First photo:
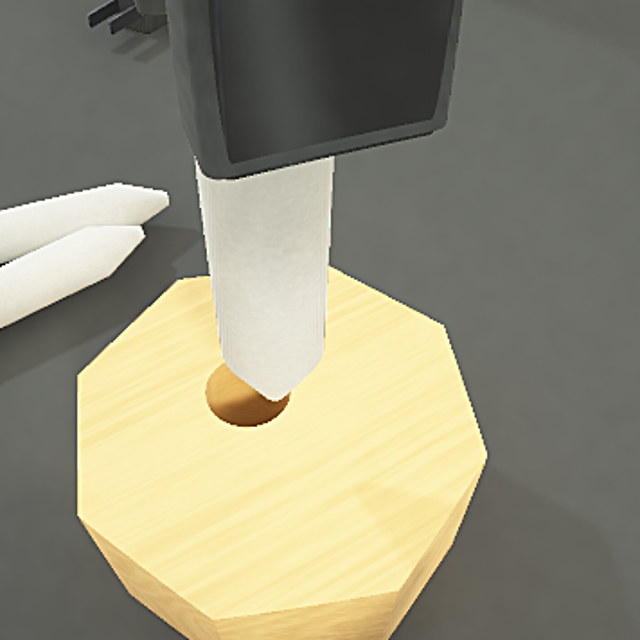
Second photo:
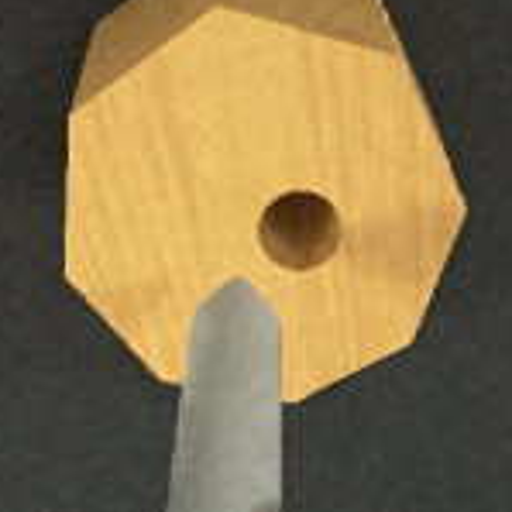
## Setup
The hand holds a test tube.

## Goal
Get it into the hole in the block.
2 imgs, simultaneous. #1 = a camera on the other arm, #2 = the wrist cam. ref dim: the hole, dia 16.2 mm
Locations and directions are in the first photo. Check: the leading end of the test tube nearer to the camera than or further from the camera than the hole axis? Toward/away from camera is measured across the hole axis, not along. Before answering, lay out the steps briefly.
The first photo: tip at [275, 390], hole at [248, 390]
The second photo: tip at [238, 285], hole at [299, 232]
Let g be the gap along the axis, d the offset away from the first photo's camera, and s the offset to the right in the first photo
s ≈ 4.6 mm
In the first photo it looks -0.6 mm out along the axis: 0.55 g + 0.83 d - 0.02 s = -0.6
In the second photo it looks -12.0 mm across the axis (right is positive): 0.92 d - 0.38 s = -12.0
Solving: g = 15.9 mm, d = -11.1 mm
Answer: nearer

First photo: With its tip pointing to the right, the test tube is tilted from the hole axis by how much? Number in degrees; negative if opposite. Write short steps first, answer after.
Tip at [275, 390]
30 mm back along its center line: [269, 272]
If it were straight, that would be at [265, 265]
The difference has a component of 2.8 px to the right
At about 7.64 px/mm, that's 2.8 / 7.64 = 0.4 mm
Its back end leans asin(0.4 / 30) = 1° that way, so its tip points to the left
Answer: -1

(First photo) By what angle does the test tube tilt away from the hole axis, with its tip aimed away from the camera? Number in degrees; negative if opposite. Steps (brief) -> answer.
Tip at [275, 390]
30 mm back along its center line: [269, 272]
If it were straight, that would be at [265, 265]
The difference has a component of 7.1 px nearer to the camera
At about 5.63 px/mm, that's 7.1 / 5.63 = 1.3 mm
Its back end leans asin(1.3 / 30) = 2° that way, so its tip points further from the camera
Answer: 2
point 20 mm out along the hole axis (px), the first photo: [239, 324]
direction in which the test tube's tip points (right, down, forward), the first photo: [-0.03, 0.60, 0.80]
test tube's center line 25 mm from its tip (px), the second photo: [233, 371]
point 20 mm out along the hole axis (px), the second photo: [306, 290]
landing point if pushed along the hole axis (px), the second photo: [238, 240]
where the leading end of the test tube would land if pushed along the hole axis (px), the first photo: [278, 438]
